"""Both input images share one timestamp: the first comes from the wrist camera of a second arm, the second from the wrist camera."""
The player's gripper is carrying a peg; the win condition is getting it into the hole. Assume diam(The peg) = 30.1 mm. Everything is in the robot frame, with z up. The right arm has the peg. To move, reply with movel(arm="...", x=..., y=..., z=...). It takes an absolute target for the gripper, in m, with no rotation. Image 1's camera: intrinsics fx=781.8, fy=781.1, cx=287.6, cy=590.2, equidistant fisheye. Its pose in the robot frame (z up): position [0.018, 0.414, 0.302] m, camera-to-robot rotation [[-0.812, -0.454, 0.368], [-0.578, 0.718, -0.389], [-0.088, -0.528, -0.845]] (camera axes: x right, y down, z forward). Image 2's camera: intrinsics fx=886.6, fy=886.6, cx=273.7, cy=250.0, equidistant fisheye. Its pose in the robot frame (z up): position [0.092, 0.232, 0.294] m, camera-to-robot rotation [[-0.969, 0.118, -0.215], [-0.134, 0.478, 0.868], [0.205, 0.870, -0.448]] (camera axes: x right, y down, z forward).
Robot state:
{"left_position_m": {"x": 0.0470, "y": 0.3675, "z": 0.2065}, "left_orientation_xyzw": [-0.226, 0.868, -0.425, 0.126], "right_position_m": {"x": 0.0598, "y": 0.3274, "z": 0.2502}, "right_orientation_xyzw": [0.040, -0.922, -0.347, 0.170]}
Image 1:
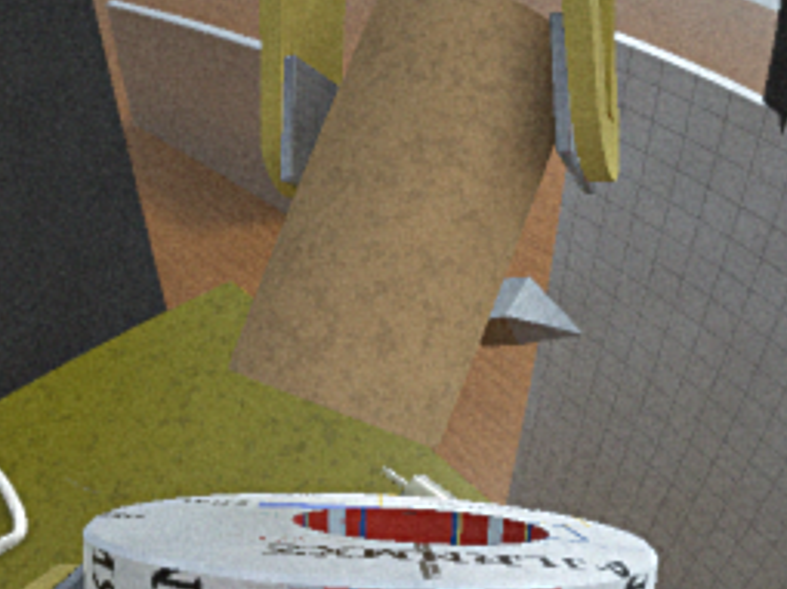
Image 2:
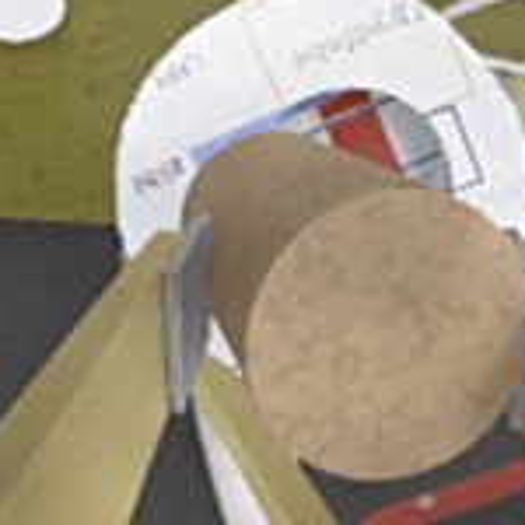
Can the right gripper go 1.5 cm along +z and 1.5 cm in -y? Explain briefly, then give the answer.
Now at {"x": 0.0598, "y": 0.3274, "z": 0.2502}
Move by {"x": 0.0000, "y": -0.0150, "z": 0.0150}
x: 0.0598 + 0.0000 = 0.0598
y: 0.3274 - 0.0150 = 0.3124
z: 0.2502 + 0.0150 = 0.2652
Answer: movel(arm="right", x=0.0598, y=0.3124, z=0.2652)
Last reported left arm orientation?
[-0.226, 0.868, -0.425, 0.126]
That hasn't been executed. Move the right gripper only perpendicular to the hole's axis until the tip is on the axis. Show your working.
Now at {"x": 0.0598, "y": 0.3274, "z": 0.2502}
Move by {"x": -0.0117, "y": -0.0045, "z": 0.0017}
x: 0.0598 - 0.0117 = 0.0481
y: 0.3274 - 0.0045 = 0.3229
z: 0.2502 + 0.0017 = 0.2519
Answer: movel(arm="right", x=0.0481, y=0.3229, z=0.2519)
